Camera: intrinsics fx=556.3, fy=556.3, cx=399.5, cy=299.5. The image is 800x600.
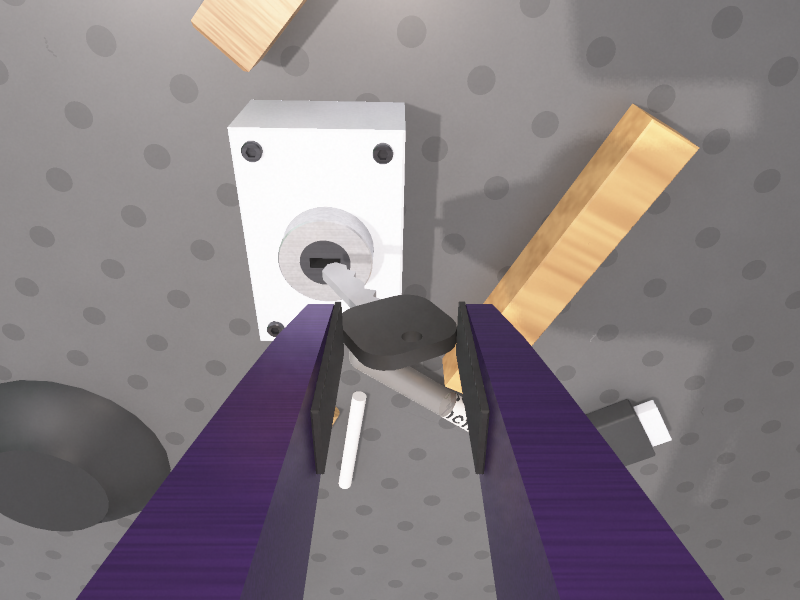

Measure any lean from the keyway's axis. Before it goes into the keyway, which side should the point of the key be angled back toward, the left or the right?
It should be angled back toward the right.
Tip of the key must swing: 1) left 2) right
2
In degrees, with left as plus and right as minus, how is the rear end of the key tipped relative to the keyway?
-26°
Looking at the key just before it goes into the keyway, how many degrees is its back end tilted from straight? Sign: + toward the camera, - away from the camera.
+14°
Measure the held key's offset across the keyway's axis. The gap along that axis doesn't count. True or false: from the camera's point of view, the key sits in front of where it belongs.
True
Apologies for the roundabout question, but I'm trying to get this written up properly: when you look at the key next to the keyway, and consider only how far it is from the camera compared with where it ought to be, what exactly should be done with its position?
Move it farther from the camera
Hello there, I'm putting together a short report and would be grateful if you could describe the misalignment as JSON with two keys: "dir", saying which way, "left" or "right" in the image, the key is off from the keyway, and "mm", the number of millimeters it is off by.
{"dir": "right", "mm": 1.9}
